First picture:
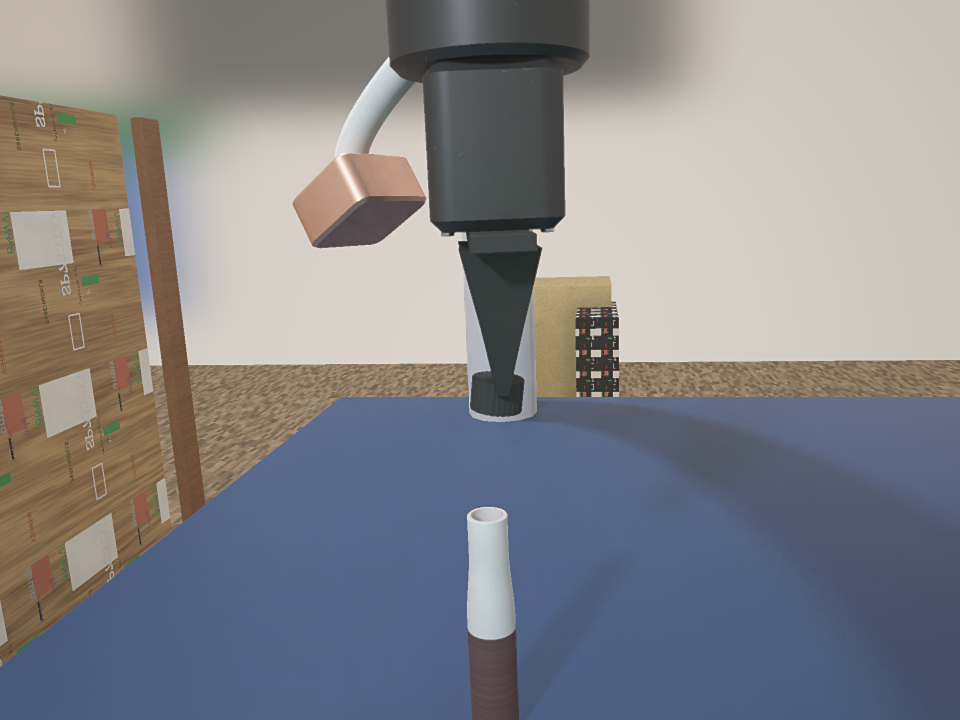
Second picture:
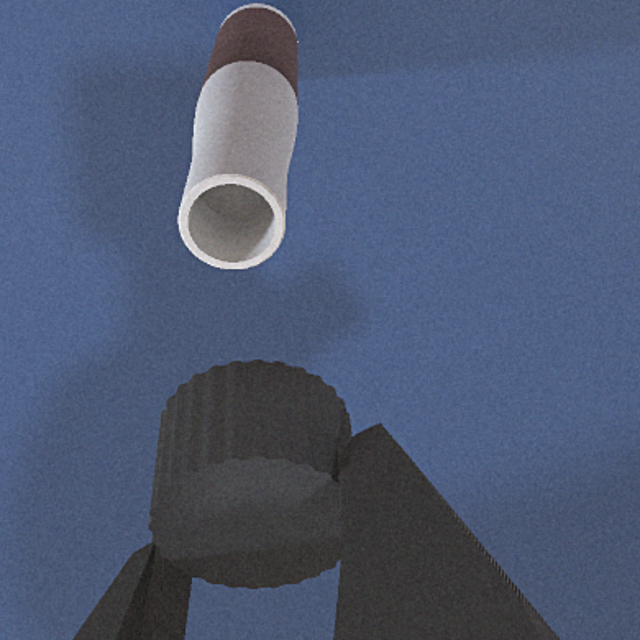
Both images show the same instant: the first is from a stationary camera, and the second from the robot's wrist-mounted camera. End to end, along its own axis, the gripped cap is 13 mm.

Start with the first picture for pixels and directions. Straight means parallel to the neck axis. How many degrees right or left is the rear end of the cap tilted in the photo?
7° right.
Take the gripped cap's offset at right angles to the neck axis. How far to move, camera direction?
3 mm toward the camera.
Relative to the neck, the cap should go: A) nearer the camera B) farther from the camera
A
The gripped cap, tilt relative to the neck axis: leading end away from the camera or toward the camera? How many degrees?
2° away
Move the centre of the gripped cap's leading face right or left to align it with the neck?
Left
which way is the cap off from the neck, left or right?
right
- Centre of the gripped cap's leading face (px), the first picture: x=495, y=408
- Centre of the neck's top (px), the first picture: x=487, y=514
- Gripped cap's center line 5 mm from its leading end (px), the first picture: x=496, y=396
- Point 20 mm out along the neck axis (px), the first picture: x=485, y=468
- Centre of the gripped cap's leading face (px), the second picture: x=255, y=429
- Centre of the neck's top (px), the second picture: x=231, y=224
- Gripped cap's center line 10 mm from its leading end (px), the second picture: x=255, y=503
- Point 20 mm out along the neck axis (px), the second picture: x=221, y=293
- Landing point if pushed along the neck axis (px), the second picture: x=267, y=239
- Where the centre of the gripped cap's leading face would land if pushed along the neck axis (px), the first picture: x=499, y=511
